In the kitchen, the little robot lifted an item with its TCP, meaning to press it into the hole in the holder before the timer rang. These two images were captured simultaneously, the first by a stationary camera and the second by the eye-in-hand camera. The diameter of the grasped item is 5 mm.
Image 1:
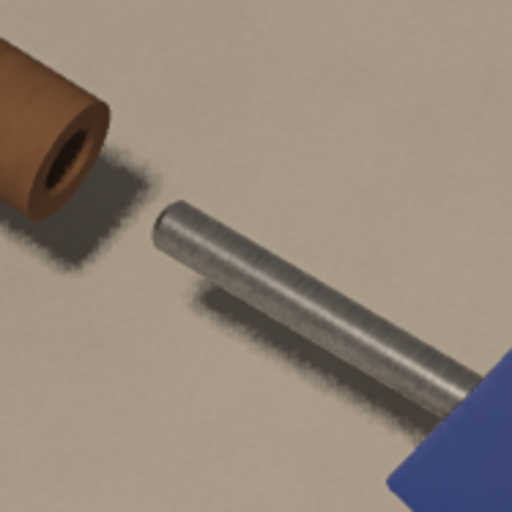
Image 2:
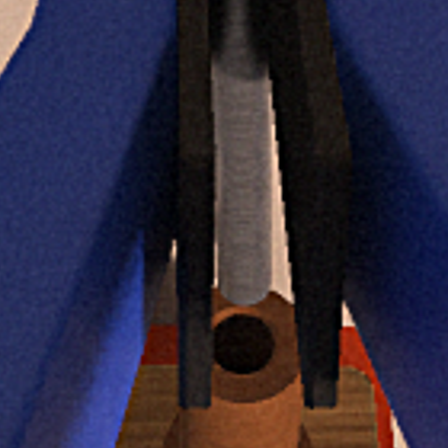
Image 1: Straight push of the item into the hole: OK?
Yes. It's lined up and straight, so slide it straight in.
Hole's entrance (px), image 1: [69, 161]
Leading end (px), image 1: [162, 220]
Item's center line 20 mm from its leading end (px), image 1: [345, 327]
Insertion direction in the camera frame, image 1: [-0.76, -0.56, 0.32]
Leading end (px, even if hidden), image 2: [244, 284]
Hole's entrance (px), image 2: [242, 340]
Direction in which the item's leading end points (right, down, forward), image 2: [0.05, 0.71, 0.70]
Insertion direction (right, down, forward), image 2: [0.02, 0.71, 0.70]
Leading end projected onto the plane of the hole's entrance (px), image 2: [242, 341]
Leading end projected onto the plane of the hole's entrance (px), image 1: [69, 161]
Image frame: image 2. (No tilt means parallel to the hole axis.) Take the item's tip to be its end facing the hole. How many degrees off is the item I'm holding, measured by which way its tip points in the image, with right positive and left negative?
2°
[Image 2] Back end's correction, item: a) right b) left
a
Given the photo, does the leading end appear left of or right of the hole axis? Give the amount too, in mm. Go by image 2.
0 mm
